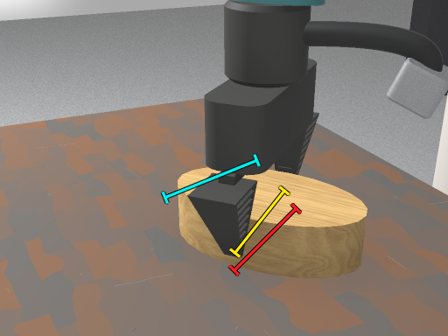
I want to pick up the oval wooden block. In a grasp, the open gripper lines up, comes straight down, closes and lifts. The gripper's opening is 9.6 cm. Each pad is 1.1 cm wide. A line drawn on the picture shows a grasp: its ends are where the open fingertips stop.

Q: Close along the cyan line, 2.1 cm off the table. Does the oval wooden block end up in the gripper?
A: No.
